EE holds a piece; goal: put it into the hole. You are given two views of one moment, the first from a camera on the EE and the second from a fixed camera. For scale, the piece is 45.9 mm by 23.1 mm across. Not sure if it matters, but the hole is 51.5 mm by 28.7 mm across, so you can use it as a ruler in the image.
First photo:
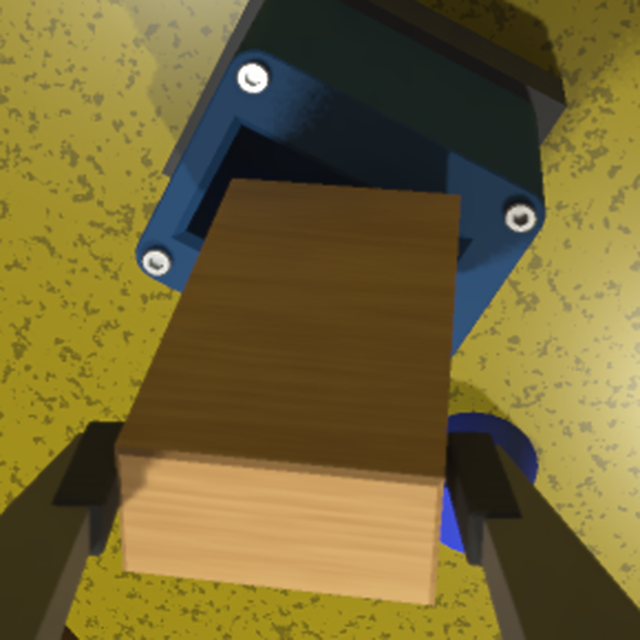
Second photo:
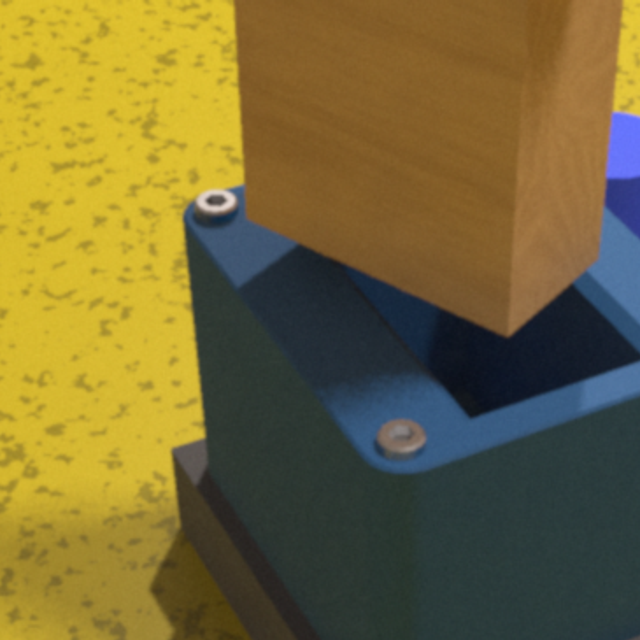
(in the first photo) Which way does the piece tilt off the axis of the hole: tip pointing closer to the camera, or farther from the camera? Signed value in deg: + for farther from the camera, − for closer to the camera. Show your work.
If it were straight, the piece would be seen about 28° from end-on
It's seen about 29° from end-on
Its tail end leans 29 - 28 = 1° farther from the camera, so its tip points closer to the camera
Answer: -1
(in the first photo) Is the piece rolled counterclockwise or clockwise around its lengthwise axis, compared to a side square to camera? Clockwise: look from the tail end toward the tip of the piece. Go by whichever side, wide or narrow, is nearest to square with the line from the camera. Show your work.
Across its tip, its midline runs from (238, 226) to (452, 243)
Square to the camera, that would run from (239, 210) to (450, 259)
So it's rolled about 10° counterclockwise
Answer: counterclockwise
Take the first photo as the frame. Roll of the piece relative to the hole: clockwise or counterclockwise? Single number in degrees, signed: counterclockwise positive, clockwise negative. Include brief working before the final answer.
Across its tip, its midline runs from (238, 226) to (452, 243)
Matched to the hole, that would run from (248, 185) to (438, 283)
So it's rolled about 26° counterclockwise
Answer: 26
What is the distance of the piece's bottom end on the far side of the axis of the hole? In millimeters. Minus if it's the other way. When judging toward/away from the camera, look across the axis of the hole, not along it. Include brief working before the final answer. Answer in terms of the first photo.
The first photo: tip at (344, 235), hole at (319, 238)
The second photo: tip at (421, 243), hole at (471, 279)
Let g be the gap along the axis, d the offset away from the first photo's camera, and s the offset to the right in the first photo
s ≈ 4.8 mm
In the first photo it looks -1.9 mm out along the axis: 0.48 g + 0.88 d - 0.02 s = -1.9
In the second photo it looks 4.9 mm out along the axis: 0.81 g + 0.41 d + 0.41 s = 4.9
Solving: g = 6.4 mm, d = -5.6 mm
Answer: -5.6
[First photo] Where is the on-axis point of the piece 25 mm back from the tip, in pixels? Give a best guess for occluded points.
(329, 298)
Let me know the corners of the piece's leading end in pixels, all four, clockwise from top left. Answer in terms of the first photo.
(237, 180), (456, 196), (449, 288), (238, 271)
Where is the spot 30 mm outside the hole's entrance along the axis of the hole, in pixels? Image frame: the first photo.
(300, 312)
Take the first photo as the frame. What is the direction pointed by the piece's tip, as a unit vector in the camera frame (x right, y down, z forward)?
[0.14, -0.43, 0.89]
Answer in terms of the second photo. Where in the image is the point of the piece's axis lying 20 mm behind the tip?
(423, 121)
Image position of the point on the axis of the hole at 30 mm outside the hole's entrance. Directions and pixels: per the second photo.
(476, 98)
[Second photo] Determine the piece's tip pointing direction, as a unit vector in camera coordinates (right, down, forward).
[-0.04, 0.73, 0.69]
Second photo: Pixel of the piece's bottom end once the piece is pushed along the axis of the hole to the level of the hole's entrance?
(421, 280)
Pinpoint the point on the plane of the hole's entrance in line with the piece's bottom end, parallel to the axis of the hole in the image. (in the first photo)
(347, 220)
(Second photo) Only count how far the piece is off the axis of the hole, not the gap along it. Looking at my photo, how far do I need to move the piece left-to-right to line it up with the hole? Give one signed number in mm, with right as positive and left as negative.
+7.4 mm
